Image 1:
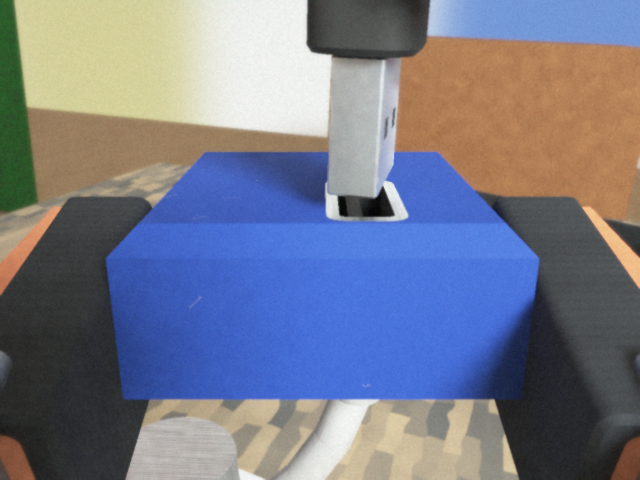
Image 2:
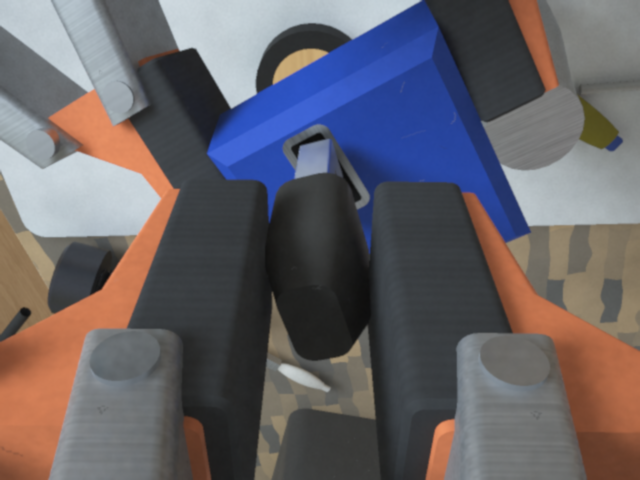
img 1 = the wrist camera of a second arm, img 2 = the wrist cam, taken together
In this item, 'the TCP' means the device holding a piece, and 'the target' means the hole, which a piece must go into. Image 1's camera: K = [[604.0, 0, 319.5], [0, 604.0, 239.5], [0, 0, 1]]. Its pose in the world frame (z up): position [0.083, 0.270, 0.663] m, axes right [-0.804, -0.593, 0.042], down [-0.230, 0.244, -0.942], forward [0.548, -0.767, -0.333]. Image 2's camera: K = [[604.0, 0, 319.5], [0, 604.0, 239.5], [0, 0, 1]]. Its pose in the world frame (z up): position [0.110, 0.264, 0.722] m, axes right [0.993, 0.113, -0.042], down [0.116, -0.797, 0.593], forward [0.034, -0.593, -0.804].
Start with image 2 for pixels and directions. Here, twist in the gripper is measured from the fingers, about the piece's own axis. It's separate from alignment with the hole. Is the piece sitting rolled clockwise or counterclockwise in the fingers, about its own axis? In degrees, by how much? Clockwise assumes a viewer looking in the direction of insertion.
17° counterclockwise
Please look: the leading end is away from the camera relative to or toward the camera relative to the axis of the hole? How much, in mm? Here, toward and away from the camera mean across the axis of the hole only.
0.1 mm toward
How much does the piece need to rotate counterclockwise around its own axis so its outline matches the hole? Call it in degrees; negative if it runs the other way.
14
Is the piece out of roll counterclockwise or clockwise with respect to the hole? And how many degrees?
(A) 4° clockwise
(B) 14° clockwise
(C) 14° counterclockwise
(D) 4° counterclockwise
B
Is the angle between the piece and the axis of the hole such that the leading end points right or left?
Right
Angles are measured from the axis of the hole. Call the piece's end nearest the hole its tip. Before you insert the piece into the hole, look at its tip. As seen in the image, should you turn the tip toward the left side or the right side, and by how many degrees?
The left side, 3 degrees
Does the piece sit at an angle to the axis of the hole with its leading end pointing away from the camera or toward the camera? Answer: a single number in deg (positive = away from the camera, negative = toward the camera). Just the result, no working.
2
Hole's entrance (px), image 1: [362, 198]
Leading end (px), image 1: [362, 179]
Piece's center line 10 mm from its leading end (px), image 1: [368, 73]
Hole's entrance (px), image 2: [327, 173]
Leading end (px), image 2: [327, 179]
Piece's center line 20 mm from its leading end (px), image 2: [320, 264]
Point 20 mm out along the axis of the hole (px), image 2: [328, 258]
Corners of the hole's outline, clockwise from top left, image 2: [289, 147], [320, 130], [363, 198], [333, 213]
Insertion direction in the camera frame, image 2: [0.00, -0.58, 0.82]
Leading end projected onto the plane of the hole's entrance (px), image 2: [327, 173]
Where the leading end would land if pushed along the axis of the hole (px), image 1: [362, 198]
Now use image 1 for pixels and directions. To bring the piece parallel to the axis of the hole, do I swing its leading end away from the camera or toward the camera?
Toward
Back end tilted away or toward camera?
toward
